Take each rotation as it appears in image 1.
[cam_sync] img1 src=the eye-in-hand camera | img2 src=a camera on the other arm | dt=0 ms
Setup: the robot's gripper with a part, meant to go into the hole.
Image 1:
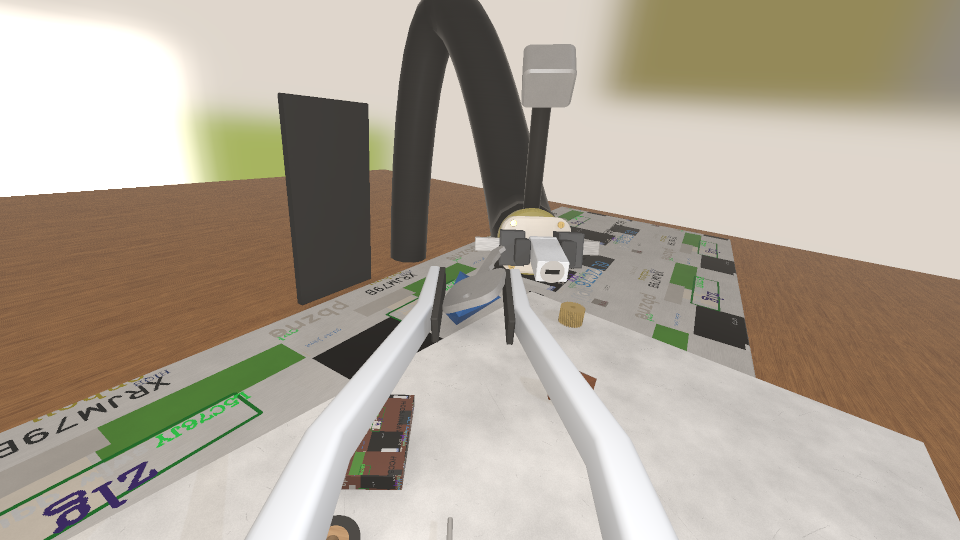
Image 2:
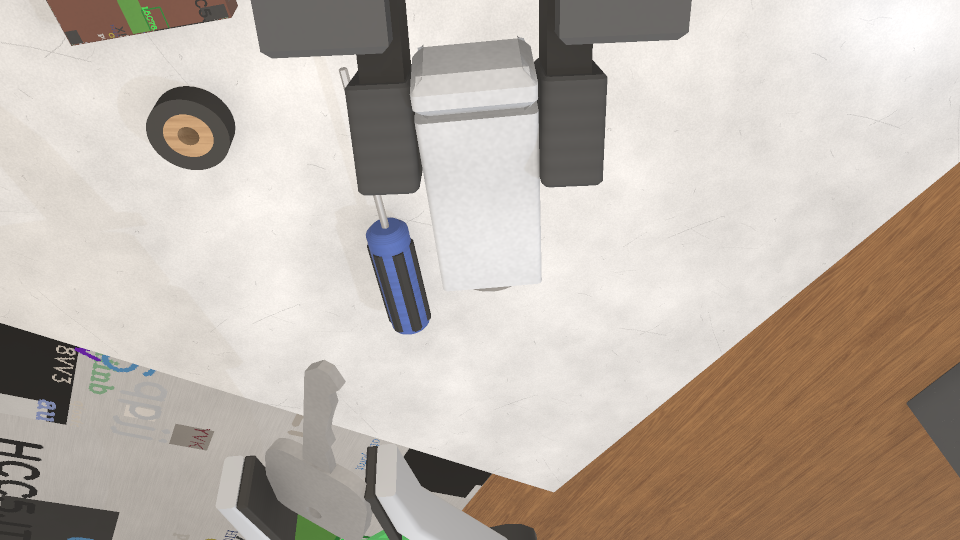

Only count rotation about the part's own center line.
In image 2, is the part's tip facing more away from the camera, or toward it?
toward

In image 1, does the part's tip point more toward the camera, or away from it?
away

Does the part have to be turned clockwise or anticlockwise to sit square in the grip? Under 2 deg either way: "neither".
clockwise
